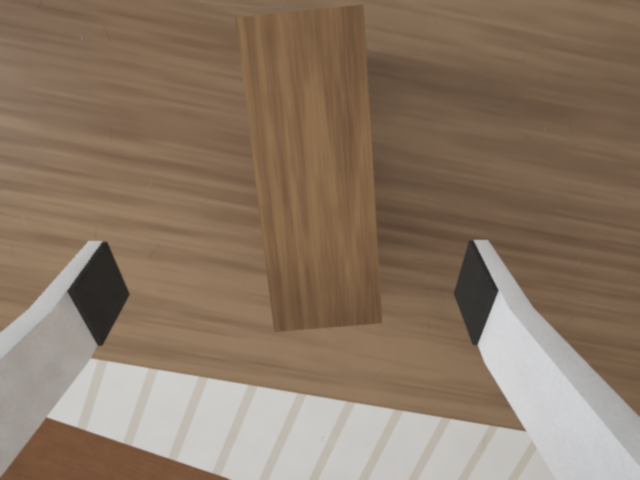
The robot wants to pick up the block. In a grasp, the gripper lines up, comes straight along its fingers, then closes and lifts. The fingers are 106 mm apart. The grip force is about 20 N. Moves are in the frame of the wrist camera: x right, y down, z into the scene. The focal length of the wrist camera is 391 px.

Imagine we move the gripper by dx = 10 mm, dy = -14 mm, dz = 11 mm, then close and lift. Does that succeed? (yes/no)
yes

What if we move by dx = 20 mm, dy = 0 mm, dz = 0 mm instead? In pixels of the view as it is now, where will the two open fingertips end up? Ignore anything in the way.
(184, 268) and (525, 268)

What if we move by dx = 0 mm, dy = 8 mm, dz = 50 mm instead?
(178, 279) and (419, 279)

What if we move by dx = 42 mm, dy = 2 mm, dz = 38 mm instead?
(269, 265) and (529, 265)
